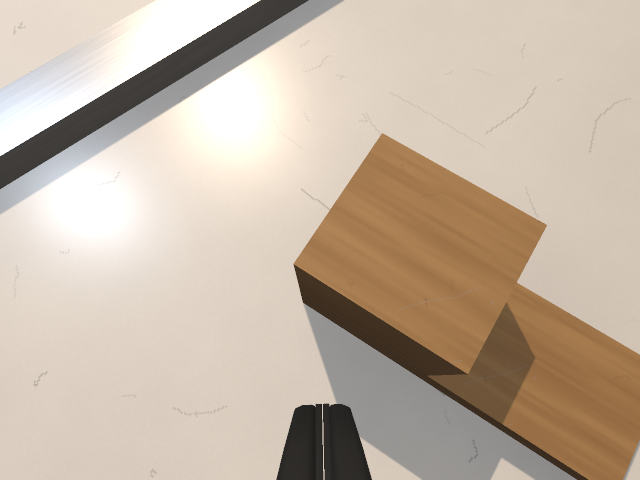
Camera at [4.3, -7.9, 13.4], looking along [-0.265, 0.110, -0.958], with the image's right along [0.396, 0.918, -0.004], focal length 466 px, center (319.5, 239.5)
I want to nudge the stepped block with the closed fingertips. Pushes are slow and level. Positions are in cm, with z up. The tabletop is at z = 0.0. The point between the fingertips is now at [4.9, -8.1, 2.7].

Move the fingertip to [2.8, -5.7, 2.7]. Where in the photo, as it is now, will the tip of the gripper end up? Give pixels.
[384, 282]

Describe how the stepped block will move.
It slides, and turns clockwise by about 15° (seen from above).

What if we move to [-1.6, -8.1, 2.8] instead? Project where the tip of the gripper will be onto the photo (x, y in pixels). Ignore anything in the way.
[220, 159]

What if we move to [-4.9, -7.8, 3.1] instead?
[187, 44]
